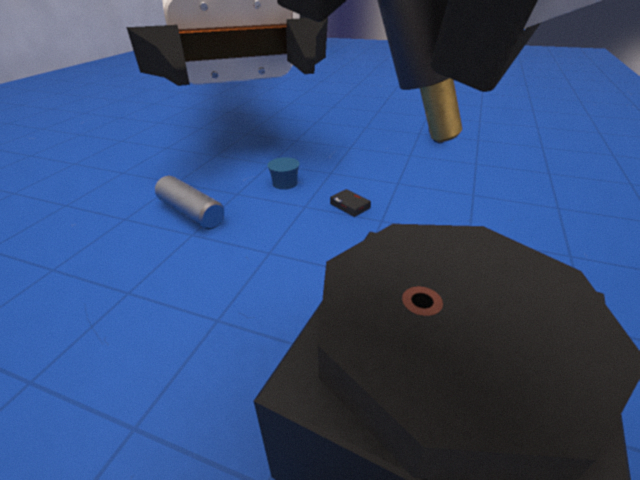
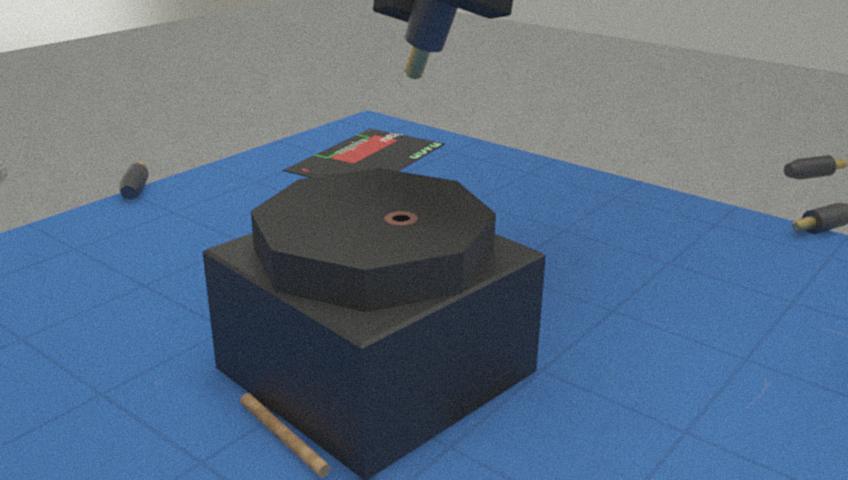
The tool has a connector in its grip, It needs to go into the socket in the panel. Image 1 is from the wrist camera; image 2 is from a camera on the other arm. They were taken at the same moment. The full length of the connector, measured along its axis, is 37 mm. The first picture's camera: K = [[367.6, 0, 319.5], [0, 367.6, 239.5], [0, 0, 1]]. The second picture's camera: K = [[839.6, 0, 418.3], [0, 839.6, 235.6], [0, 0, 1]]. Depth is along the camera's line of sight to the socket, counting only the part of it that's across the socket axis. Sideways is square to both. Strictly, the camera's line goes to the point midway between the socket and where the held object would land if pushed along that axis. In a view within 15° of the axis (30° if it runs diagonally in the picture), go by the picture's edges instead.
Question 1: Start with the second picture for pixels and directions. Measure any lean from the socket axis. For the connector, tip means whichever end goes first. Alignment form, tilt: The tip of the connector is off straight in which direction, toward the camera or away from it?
The tip is off straight by 12° away from the camera.
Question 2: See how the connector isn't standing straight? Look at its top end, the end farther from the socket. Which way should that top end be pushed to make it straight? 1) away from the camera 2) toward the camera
1
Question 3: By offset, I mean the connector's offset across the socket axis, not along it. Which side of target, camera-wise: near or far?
Far.
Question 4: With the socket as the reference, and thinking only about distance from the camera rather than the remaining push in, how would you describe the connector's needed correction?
Closer to the camera
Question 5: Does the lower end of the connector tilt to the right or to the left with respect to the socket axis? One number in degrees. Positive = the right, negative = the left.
-17
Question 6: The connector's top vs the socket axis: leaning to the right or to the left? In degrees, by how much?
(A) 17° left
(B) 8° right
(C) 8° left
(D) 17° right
D
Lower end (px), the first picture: (447, 137)
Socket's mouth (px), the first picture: (422, 300)
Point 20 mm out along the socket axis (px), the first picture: (435, 238)
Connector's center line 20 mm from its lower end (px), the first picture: (422, 16)
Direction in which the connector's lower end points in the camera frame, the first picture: [0.36, 0.80, 0.48]
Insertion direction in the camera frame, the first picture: [0.02, 0.80, 0.60]
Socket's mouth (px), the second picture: (401, 218)
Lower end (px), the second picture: (412, 75)
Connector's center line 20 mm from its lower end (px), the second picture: (433, 12)
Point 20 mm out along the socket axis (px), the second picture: (400, 157)
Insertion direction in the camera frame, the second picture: [-0.01, 0.90, 0.43]
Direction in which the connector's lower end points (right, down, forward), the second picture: [-0.30, 0.76, 0.58]
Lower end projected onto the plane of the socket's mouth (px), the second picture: (411, 216)
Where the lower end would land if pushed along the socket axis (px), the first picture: (414, 307)
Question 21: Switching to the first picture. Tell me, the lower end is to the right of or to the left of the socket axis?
Left
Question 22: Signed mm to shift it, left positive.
-1.7 mm
